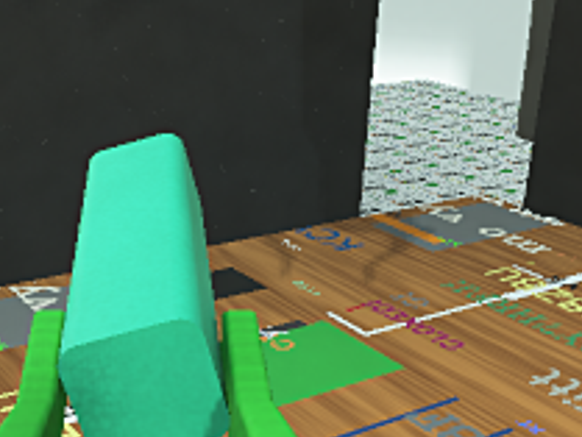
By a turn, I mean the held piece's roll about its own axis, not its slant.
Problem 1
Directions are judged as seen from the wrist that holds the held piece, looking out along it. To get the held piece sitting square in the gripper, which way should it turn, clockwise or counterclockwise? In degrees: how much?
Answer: 17° clockwise
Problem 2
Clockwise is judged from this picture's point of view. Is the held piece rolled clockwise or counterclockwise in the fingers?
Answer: counterclockwise
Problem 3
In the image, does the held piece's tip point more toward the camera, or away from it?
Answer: away
